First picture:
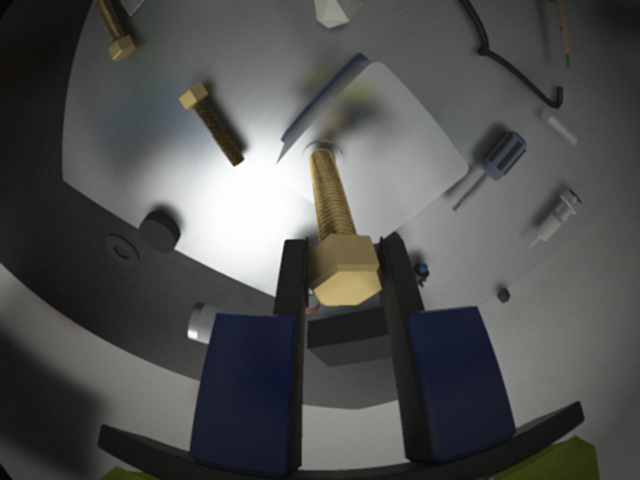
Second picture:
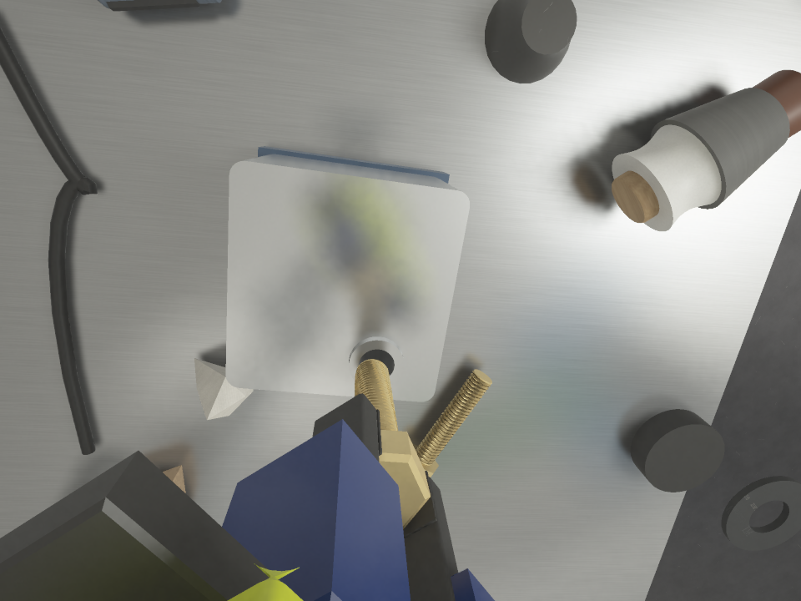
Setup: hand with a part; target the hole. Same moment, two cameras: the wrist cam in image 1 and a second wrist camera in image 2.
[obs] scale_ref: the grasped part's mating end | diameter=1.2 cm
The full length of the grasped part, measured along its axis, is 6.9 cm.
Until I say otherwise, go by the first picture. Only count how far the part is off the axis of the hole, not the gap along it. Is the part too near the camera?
Yes
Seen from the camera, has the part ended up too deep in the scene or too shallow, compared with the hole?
Too shallow
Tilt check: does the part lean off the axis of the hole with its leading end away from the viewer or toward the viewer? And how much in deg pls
Toward, 4°
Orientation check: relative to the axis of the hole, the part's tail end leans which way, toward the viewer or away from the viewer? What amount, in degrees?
Away, 4°
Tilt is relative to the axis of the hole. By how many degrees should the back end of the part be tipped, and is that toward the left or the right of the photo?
6°, toward the left.
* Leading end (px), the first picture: (321, 159)
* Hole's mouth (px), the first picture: (322, 160)
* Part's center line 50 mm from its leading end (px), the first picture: (338, 236)
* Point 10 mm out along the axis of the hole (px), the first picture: (322, 170)
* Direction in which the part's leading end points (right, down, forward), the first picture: [-0.13, -0.73, 0.67]
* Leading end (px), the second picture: (371, 374)
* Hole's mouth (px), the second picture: (376, 365)
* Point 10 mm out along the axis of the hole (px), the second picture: (377, 379)
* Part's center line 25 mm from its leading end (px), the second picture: (374, 404)
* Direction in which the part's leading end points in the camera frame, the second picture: [-0.09, -0.22, 0.97]
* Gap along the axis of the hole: 3.5 mm
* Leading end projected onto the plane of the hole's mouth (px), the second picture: (371, 369)
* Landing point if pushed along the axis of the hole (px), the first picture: (321, 156)
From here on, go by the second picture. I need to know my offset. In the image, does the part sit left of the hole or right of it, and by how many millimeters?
Left of it, 1.9 mm
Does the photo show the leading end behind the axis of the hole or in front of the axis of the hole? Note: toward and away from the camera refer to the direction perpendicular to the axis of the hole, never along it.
Behind
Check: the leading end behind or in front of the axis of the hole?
Behind
